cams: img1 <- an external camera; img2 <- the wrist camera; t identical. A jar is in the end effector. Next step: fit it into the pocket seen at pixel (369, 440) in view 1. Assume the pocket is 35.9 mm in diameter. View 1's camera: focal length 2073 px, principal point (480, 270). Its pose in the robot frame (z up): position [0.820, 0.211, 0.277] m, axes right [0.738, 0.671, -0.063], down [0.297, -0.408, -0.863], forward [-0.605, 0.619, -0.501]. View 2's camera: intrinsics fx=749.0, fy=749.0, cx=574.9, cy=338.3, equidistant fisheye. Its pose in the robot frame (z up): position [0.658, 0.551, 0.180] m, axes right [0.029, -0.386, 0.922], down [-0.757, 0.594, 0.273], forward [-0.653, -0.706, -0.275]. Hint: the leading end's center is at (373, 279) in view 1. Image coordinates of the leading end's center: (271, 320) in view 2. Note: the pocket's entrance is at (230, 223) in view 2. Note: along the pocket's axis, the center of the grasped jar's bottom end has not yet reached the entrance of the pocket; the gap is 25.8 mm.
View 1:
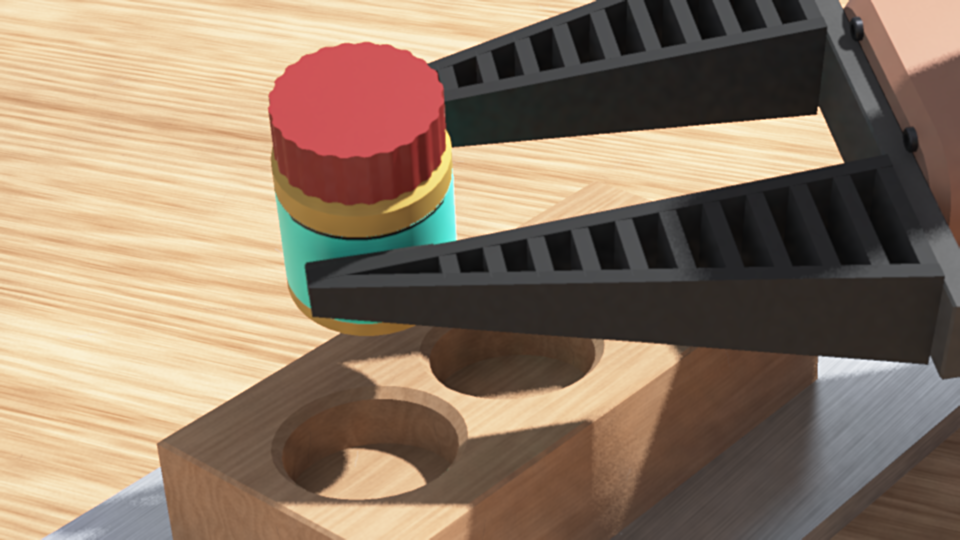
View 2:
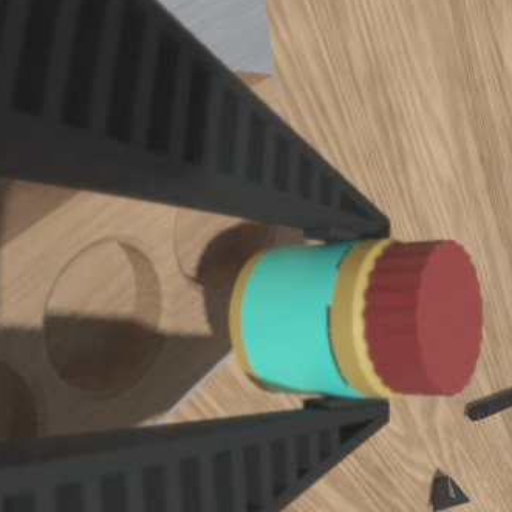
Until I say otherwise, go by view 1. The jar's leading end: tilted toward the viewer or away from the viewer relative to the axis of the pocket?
away

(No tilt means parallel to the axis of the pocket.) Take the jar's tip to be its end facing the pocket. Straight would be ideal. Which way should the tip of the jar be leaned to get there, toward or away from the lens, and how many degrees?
Toward the lens, 16°

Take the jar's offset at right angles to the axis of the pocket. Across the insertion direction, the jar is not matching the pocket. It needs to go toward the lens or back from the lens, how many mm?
Toward the lens, 19.6 mm.

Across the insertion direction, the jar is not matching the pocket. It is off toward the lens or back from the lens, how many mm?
Back from the lens, 19.6 mm.
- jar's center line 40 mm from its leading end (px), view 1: (359, 133)
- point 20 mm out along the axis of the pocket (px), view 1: (360, 356)
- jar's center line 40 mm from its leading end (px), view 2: (415, 318)
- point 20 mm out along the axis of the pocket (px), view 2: (285, 239)
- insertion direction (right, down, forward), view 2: [-0.92, -0.27, 0.27]
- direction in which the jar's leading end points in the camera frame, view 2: [-0.96, 0.00, 0.27]
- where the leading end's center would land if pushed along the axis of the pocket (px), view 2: (200, 294)
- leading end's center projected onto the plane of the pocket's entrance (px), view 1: (383, 385)
